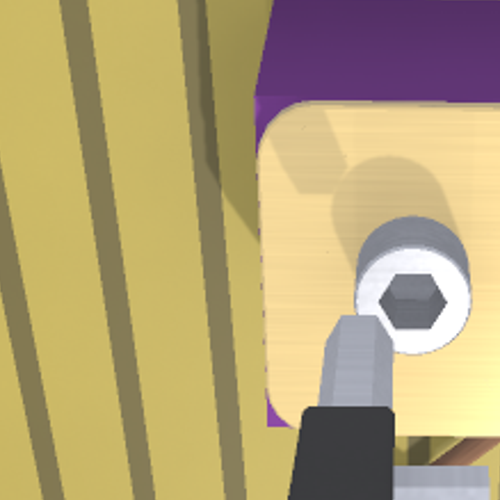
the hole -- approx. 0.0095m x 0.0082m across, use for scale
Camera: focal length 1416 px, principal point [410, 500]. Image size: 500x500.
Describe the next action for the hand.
Shift the held workpiece 6.9 mm to the right and 1.6 mm toward the viewer. Then guide it straight in.
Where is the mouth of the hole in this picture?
[412, 302]
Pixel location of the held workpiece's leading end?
[359, 340]
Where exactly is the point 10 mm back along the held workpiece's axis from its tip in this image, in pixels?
[357, 373]
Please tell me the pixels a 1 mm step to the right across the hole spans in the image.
7.3
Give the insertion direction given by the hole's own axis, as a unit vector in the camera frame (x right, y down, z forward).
[0.00, -0.51, 0.86]
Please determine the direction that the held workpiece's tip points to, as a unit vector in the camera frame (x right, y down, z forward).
[0.00, -0.51, 0.86]
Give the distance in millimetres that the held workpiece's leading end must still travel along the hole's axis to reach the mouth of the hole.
9.4 mm
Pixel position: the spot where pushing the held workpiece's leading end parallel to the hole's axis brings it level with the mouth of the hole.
[361, 311]
